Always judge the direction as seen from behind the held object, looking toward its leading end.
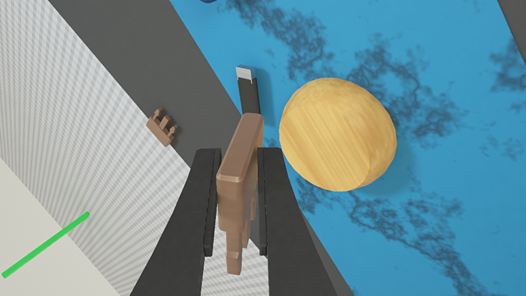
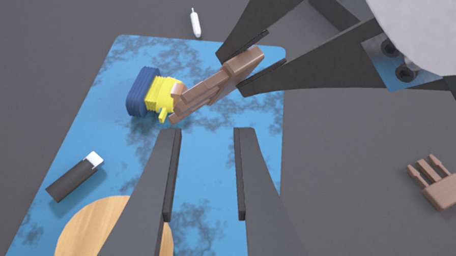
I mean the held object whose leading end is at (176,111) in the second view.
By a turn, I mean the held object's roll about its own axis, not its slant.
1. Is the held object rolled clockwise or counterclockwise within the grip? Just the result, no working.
clockwise
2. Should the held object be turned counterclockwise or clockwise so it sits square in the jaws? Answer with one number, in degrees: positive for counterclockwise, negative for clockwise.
10.9
